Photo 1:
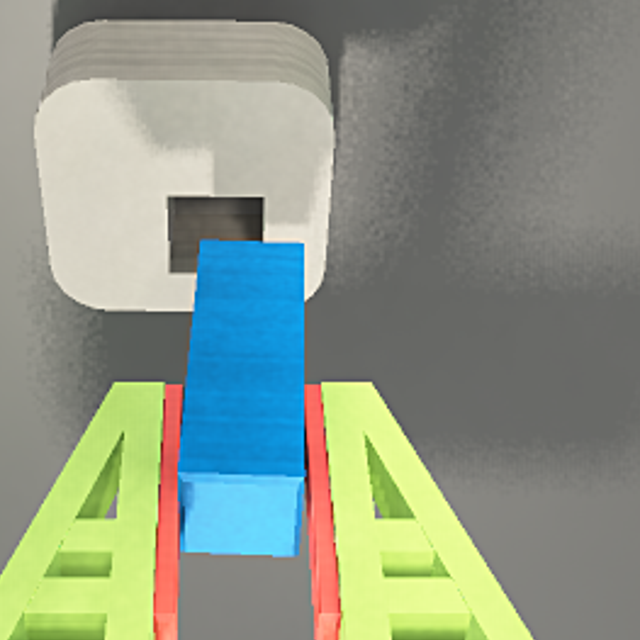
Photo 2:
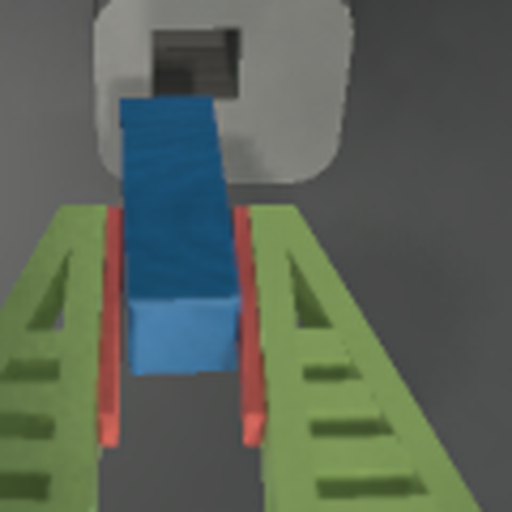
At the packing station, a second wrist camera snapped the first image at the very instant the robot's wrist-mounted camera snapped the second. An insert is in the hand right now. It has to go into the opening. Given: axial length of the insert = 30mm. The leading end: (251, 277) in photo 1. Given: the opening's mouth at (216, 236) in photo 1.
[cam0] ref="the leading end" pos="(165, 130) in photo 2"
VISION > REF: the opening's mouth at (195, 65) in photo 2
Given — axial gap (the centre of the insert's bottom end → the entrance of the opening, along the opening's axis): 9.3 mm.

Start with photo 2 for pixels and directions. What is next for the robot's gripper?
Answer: Move the insert 3.8 mm right and 1.7 mm closer to the camera. Then push it straight in.
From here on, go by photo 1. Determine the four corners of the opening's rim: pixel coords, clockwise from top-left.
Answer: (166, 195), (265, 197), (263, 274), (169, 273)
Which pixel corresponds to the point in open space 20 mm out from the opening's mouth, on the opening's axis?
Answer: (211, 367)
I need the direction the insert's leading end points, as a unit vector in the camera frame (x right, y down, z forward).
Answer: [0.05, -0.69, 0.72]
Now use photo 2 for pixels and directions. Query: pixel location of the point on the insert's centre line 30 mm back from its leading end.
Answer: (184, 340)
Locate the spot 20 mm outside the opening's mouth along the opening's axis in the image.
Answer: (205, 181)
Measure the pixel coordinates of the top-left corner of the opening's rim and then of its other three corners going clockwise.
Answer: (151, 29), (241, 28), (237, 100), (151, 101)
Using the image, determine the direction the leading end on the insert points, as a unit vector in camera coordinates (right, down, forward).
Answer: [-0.05, -0.65, 0.75]
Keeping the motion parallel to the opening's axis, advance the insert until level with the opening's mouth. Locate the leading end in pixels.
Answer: (163, 79)
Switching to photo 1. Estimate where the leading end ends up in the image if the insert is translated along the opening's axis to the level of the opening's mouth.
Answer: (251, 221)
